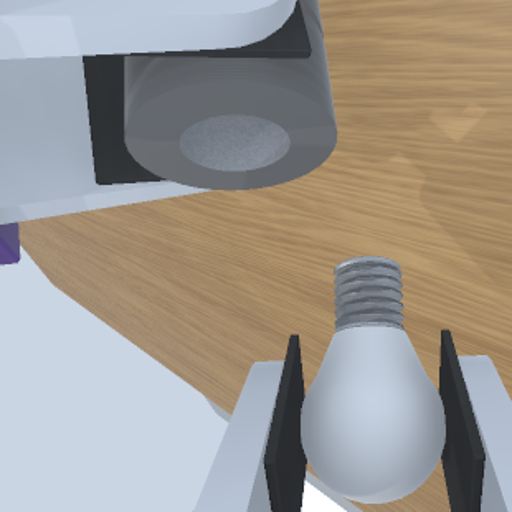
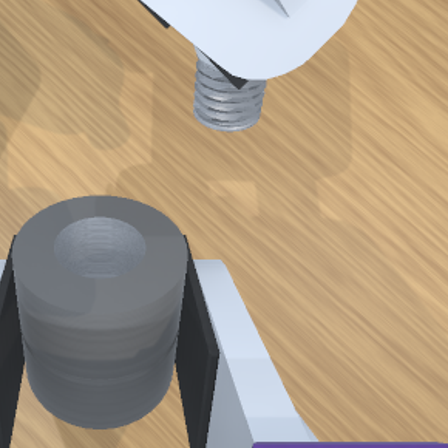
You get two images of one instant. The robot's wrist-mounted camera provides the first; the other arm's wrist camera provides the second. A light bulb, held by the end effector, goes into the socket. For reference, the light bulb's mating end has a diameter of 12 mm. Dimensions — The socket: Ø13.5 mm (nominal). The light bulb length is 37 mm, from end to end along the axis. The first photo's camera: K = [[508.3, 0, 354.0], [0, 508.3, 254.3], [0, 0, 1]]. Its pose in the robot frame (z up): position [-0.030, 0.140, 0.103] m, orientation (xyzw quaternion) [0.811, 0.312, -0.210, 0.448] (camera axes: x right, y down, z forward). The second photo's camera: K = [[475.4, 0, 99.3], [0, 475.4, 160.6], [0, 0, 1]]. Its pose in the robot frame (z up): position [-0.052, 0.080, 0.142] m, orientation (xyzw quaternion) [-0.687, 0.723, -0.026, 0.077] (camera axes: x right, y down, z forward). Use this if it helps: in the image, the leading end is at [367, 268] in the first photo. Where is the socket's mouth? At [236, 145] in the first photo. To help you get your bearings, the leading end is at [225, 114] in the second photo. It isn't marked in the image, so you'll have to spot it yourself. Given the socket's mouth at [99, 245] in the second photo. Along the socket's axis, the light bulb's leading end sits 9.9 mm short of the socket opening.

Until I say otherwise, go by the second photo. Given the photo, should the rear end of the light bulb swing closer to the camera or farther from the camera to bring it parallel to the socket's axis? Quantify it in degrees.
8° farther

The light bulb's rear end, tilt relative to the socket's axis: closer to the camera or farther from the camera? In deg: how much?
8° closer

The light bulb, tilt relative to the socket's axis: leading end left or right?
Right

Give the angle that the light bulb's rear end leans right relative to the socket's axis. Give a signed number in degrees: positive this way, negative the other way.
-2

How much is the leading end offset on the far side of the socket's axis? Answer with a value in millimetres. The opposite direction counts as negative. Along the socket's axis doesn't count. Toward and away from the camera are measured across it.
27.4

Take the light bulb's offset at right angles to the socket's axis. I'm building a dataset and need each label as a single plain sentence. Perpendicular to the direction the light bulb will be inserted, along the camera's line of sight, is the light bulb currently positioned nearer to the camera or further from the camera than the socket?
It is positioned further from the camera.

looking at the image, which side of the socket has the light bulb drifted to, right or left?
right

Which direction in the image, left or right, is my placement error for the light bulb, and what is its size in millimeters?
Right, 18.2 mm
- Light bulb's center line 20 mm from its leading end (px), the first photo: [371, 384]
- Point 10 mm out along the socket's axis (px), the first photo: [241, 219]
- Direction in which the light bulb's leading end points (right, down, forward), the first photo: [-0.02, -0.92, 0.39]
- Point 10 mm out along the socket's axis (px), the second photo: [99, 188]
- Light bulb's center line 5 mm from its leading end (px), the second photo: [229, 89]
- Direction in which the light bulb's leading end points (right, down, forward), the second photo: [0.06, 0.78, 0.63]
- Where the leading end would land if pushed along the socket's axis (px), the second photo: [218, 161]
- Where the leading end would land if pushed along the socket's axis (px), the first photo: [359, 215]
